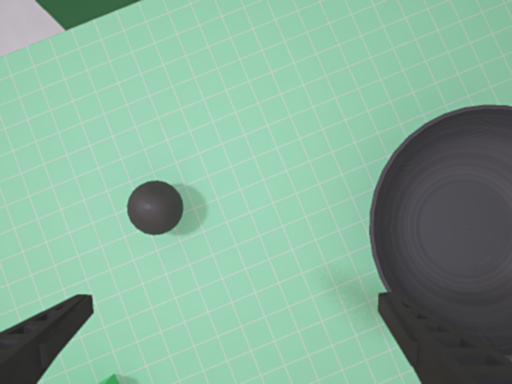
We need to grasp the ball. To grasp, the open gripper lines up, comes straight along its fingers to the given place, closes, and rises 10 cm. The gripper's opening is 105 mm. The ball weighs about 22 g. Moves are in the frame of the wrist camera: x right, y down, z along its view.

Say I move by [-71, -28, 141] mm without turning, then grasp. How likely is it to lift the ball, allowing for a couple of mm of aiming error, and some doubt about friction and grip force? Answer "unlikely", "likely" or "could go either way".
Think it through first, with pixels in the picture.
Open fingertips: [73, 210] and [218, 209]
Their height above the table: 36 mm
Way in: clear.
The fingers overlap it by 6 mm from their tips.
They meet a corner or a slope.
That's too steep for friction to hold.
Answer: unlikely

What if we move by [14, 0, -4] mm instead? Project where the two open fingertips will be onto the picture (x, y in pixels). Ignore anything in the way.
[126, 306] and [419, 305]

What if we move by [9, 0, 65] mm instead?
[159, 269] and [356, 268]
